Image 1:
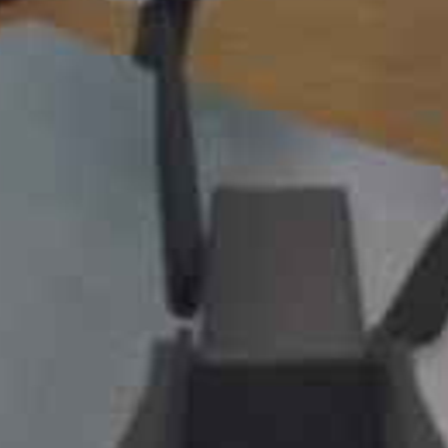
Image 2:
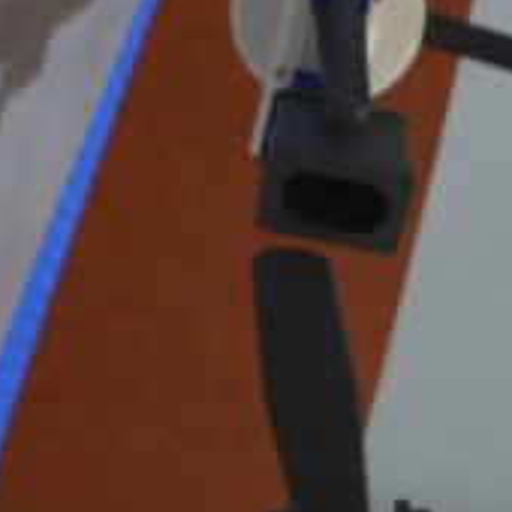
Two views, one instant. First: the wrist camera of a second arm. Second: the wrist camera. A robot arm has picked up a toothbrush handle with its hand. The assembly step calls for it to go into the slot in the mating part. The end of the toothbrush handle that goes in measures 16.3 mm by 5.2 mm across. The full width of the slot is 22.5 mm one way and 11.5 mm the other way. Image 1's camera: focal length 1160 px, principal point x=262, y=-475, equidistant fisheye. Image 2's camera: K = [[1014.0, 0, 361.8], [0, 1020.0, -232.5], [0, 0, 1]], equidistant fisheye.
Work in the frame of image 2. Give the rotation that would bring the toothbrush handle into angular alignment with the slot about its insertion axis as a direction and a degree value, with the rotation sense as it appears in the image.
clockwise 5 deg

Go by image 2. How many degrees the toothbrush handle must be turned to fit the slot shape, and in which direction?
5° clockwise

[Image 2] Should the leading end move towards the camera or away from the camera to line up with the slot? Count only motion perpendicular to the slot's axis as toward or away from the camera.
towards

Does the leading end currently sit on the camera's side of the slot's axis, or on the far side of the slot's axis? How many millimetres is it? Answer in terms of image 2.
far side, 11 mm

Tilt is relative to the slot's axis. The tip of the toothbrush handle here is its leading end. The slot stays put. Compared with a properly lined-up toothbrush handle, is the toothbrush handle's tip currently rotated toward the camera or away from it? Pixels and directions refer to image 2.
The tip is rotated 8° toward the camera.

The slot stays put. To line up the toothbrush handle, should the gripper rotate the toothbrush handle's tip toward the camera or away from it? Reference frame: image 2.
Rotate the tip 8° away from the camera.

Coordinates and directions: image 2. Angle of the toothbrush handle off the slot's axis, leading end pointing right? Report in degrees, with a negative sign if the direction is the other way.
-6

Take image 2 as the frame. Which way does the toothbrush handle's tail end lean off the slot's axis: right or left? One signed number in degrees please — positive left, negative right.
-6

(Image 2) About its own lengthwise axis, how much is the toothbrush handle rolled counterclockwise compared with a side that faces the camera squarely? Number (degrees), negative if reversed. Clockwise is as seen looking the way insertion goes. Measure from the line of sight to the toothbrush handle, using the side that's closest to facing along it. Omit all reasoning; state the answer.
-14

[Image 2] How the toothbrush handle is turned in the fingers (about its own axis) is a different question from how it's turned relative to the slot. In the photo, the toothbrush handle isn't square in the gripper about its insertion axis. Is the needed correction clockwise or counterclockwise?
Counterclockwise

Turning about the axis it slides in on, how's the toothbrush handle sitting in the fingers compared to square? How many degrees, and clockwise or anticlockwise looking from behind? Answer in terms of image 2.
9 degrees clockwise

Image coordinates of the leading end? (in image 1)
x=188, y=299

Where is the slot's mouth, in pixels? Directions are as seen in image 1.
x=278, y=270

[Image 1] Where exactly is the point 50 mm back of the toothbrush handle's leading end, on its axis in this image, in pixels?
x=170, y=105

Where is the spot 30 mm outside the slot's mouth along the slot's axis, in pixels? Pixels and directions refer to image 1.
x=276, y=165

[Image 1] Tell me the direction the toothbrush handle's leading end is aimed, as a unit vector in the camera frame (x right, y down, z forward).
[0.12, 0.14, -0.98]

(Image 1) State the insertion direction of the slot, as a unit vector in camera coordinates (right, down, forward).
[0.00, 0.00, -1.00]

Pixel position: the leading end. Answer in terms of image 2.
x=289, y=253

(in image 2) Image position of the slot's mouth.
x=334, y=203

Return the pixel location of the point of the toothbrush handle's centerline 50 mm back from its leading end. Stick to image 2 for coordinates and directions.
x=315, y=417

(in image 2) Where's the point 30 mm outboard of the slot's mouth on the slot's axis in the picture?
x=336, y=268

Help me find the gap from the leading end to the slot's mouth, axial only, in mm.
1 mm

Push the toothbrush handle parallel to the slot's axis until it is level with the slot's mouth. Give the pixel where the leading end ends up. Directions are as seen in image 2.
x=289, y=251

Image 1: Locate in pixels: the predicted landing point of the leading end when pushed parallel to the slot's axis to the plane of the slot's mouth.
x=187, y=303
